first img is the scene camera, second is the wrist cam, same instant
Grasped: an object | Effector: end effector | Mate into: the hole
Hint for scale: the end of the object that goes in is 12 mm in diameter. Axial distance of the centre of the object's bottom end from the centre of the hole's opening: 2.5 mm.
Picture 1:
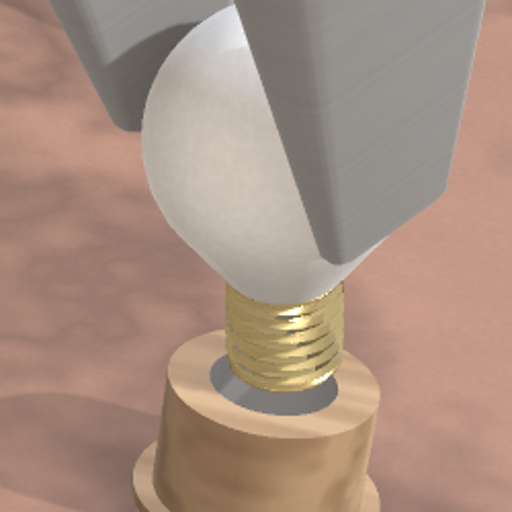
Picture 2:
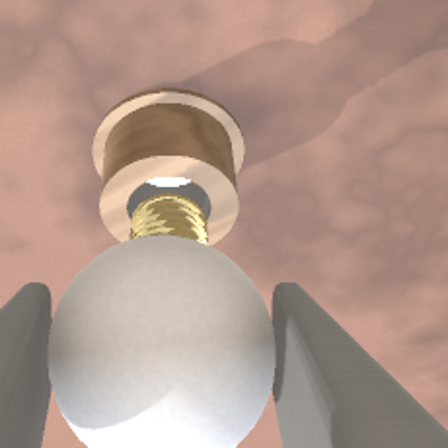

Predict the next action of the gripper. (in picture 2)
Swing the object's tail end 2.4° to the right and 13.1° away from the viewer, pivoting on its leading end. Shift the object 1.0 mm toward the viewer. Then slide it straight in.
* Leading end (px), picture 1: (284, 357)
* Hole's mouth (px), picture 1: (273, 381)
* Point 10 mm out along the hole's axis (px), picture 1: (287, 296)
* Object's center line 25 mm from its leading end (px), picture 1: (284, 161)
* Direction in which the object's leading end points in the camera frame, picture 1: [0.08, 0.73, 0.68]
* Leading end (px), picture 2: (169, 224)
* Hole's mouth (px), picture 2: (169, 208)
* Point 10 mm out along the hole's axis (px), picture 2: (169, 257)
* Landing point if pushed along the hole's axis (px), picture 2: (169, 213)
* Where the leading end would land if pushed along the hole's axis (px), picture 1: (280, 378)
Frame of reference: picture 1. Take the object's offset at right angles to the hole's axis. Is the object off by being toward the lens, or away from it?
Away from the lens, 0.8 mm.
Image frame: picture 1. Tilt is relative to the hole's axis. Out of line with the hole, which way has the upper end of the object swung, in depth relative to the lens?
Toward the lens
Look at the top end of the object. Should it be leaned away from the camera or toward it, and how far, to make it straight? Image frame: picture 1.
Away from the camera, 11.3 degrees
